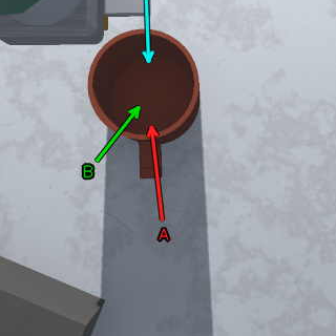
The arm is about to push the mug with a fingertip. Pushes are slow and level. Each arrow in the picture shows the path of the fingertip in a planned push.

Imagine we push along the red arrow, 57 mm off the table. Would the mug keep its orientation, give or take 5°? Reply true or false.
true
